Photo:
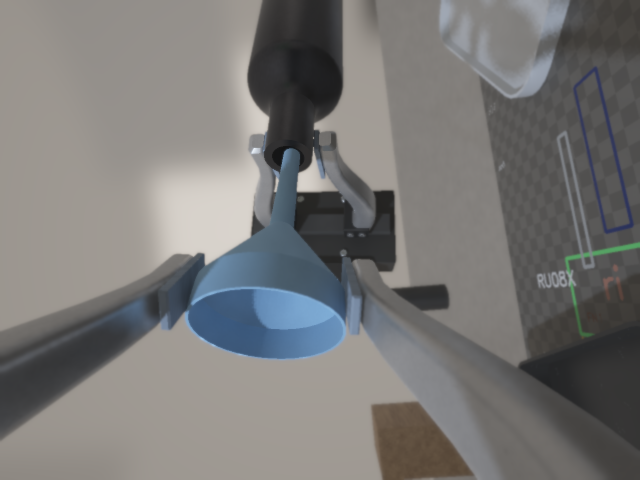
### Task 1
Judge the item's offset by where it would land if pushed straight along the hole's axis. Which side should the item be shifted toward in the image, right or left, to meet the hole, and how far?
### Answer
Left, 1 mm
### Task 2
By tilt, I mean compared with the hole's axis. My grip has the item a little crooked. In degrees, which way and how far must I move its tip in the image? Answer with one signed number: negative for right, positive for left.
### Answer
2.0°
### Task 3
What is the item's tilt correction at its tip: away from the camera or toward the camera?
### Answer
The tip needs 8.7° toward the camera.
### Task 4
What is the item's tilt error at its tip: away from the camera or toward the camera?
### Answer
The tip is off by 8.7° away from the camera.
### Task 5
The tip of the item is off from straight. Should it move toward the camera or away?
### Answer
toward
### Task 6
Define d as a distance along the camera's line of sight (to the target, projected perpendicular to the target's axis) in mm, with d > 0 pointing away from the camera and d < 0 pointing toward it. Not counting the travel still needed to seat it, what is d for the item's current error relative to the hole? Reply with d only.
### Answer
-6
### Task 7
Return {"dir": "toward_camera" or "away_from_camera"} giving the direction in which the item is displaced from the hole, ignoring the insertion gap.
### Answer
{"dir": "toward_camera"}
